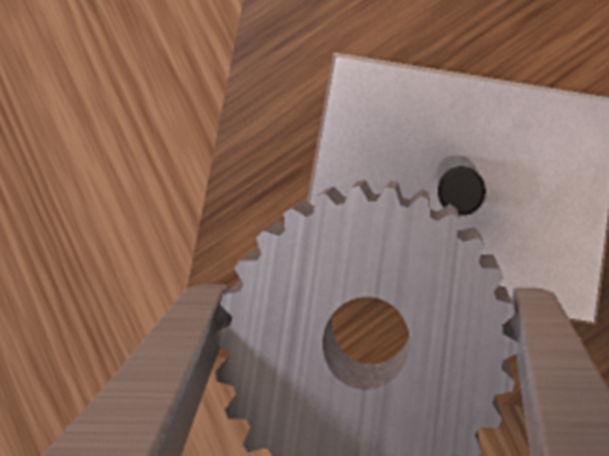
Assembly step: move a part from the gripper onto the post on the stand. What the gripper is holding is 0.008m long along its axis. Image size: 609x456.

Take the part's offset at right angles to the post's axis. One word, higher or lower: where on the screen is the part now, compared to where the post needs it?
lower
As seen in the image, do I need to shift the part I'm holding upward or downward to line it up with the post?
upward
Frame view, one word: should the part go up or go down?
up
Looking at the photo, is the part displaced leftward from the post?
Yes
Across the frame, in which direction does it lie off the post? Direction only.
left
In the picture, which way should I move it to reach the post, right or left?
right
